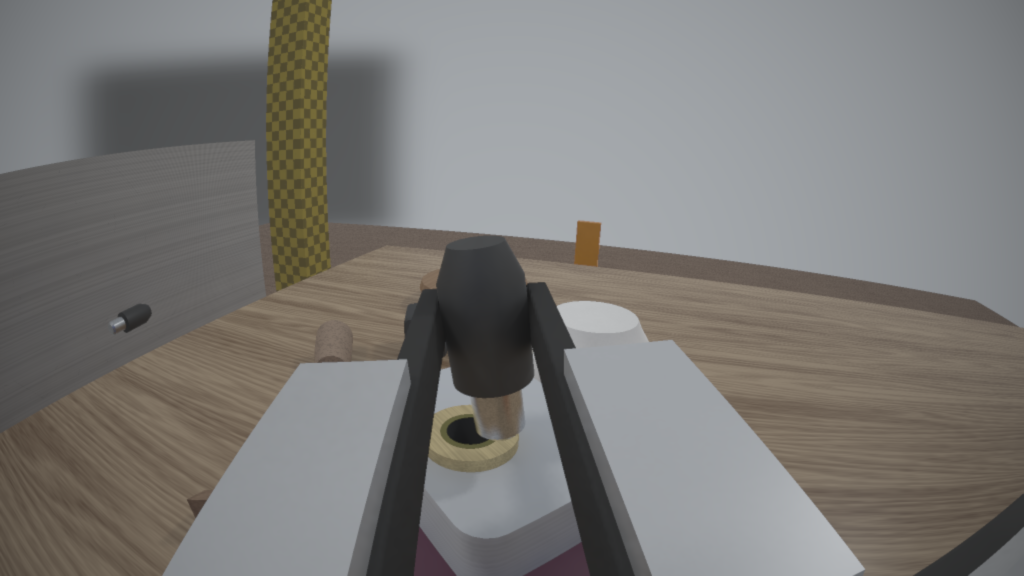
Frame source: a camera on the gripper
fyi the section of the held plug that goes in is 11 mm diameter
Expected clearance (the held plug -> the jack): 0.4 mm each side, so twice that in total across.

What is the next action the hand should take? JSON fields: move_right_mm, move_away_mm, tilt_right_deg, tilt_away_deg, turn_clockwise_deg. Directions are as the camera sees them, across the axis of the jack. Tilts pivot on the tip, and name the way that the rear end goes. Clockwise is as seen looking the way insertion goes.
{"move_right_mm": -7.2, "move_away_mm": 9.2, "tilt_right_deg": 8, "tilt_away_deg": 0, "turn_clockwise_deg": 0}

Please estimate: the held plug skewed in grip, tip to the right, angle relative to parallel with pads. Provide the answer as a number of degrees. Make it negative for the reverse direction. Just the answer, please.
4

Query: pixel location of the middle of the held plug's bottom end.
(501, 430)

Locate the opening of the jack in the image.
(470, 430)

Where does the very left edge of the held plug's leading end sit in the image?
(484, 432)

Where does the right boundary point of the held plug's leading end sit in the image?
(518, 428)

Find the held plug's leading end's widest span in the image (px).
35 px

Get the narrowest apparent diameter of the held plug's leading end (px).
20 px

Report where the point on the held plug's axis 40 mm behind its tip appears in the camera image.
(477, 253)

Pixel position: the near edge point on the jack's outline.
(469, 444)

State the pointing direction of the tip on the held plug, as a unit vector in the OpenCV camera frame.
[0.10, 0.94, 0.33]

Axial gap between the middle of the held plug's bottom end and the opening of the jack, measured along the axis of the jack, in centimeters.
0.68 cm

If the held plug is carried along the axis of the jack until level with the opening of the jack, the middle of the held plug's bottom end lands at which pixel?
(500, 454)
